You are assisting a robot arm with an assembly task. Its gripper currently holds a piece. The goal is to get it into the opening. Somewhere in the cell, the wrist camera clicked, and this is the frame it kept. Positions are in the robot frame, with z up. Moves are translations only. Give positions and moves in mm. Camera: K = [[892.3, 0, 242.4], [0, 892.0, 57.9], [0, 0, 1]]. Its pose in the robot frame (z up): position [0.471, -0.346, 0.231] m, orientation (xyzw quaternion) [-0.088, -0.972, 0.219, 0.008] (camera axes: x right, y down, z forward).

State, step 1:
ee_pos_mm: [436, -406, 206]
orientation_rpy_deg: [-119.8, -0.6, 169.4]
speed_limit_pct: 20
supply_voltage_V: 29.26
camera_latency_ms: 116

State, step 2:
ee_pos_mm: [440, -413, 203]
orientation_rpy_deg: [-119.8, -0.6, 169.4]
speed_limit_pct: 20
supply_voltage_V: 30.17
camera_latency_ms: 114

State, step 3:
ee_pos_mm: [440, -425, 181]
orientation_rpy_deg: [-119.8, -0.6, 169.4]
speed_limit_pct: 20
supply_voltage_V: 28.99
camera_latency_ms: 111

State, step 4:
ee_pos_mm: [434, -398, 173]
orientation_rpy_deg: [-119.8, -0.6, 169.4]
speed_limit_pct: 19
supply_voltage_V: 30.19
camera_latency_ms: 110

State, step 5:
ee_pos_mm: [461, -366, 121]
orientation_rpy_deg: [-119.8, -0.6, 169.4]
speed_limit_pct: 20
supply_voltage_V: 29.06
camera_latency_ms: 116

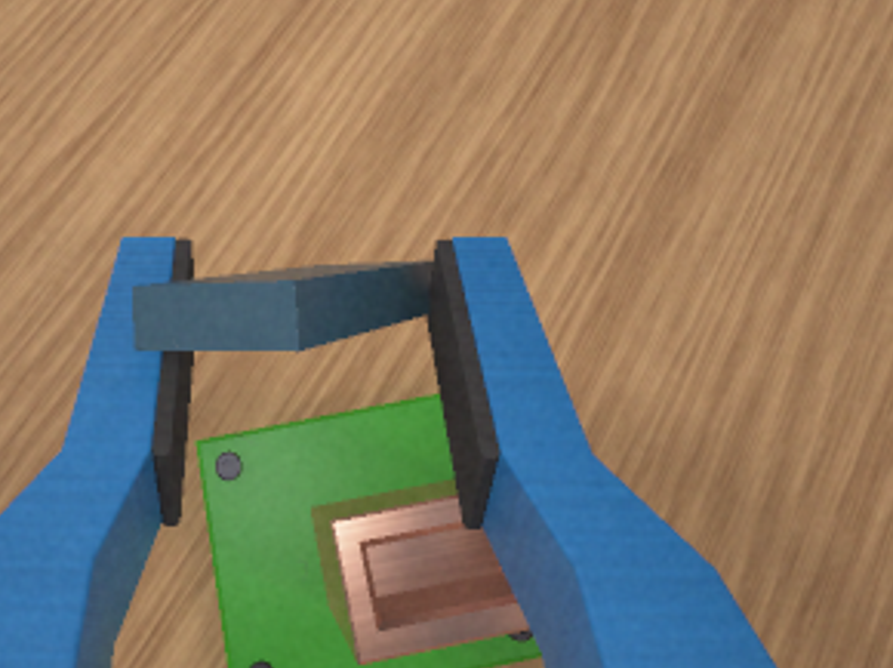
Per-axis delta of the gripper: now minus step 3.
[21, 59, -60]
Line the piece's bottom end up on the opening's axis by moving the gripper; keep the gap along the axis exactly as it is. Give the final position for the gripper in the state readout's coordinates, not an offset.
[459, -332, 121]
